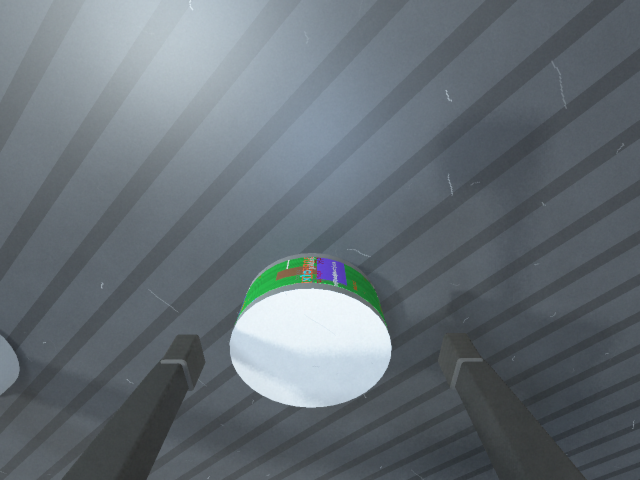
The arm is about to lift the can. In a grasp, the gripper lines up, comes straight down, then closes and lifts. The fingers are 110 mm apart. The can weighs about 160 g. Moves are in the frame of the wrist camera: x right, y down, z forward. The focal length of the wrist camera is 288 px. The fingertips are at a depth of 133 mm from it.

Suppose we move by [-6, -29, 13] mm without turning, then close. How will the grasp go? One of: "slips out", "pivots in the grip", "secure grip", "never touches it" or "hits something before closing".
slips out

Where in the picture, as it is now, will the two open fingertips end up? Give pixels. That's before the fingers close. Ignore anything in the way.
[201, 281] and [417, 280]

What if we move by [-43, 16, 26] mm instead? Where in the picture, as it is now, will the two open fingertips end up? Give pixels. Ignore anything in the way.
[144, 360] and [343, 359]

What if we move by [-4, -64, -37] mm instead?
[147, 200] and [475, 198]

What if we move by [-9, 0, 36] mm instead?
[212, 326] and [400, 325]

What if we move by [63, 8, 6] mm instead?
[338, 360] and [567, 358]

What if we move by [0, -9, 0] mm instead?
[202, 329] and [440, 328]

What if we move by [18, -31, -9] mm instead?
[236, 285] and [492, 284]

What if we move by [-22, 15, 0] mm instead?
[155, 382] and [393, 381]

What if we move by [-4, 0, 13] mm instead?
[204, 339] and [420, 338]
